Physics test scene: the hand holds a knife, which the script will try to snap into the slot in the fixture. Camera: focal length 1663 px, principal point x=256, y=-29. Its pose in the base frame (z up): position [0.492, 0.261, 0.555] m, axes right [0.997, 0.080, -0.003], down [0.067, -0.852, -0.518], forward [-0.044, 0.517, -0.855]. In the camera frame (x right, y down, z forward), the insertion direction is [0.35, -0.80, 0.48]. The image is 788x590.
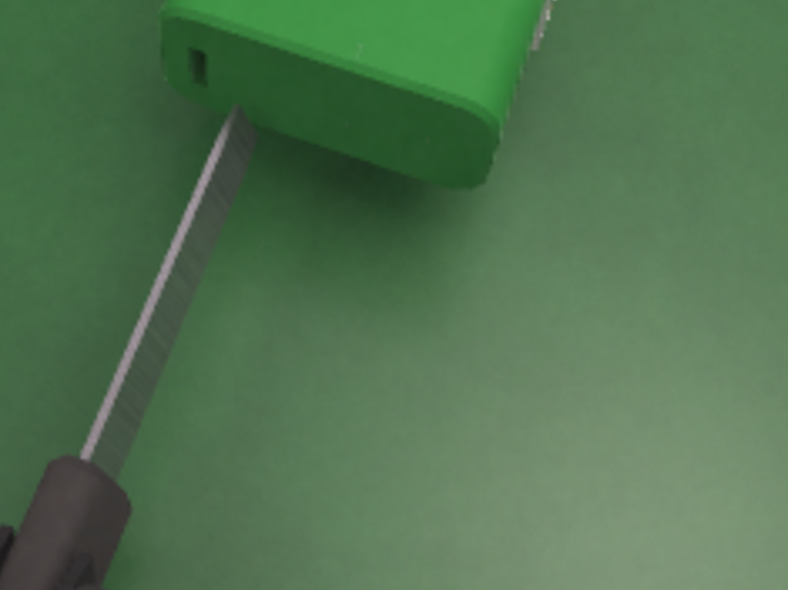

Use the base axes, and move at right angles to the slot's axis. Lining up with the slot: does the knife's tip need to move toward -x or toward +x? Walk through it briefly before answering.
Move to the right ≈ -11.3 mm, along [0.94, -0.27, -0.20]
Move away from the viewer ≈ -7.7 mm, along [-0.19, 0.05, -0.98]
x: -11.3 × 0.94 + -7.7 × -0.19 = -9.2 mm
=> -x

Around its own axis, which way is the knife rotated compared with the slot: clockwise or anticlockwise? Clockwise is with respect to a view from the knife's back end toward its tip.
anticlockwise

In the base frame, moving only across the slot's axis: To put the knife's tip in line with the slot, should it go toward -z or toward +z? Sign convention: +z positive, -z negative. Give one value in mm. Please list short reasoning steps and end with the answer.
Move to the right ≈ -11.3 mm, along [0.94, -0.27, -0.20]
Move away from the viewer ≈ -7.7 mm, along [-0.19, 0.05, -0.98]
z: -11.3 × -0.2 + -7.7 × -0.98 = 9.8 mm
=> 9.8

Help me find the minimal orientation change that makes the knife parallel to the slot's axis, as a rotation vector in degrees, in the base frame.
[-1, 0, 1]

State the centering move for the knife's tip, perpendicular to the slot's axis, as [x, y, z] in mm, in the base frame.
[-9.2, 2.6, 9.8]

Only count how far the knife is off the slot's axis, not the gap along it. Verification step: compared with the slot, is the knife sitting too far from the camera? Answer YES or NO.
YES

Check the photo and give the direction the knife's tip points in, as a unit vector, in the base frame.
[0.28, 0.96, 0.02]

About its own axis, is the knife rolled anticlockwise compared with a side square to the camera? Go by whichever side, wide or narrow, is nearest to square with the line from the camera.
yes

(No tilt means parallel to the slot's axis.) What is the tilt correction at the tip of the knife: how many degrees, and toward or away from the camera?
2° away from the camera

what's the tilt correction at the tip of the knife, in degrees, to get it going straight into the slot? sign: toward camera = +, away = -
-2°

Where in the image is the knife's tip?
x=247, y=119

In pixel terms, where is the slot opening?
x=198, y=67

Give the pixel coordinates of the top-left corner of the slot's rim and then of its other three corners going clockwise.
x=188, y=47, x=205, y=52, x=207, y=87, x=191, y=82

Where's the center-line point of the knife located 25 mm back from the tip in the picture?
x=193, y=246

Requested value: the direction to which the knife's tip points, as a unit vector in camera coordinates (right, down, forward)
[0.36, -0.81, 0.46]

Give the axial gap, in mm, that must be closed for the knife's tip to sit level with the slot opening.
1.8 mm

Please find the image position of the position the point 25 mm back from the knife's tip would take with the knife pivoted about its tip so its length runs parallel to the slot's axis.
x=194, y=245

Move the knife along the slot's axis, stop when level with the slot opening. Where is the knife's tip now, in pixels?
x=250, y=110

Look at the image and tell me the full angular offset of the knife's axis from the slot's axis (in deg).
2
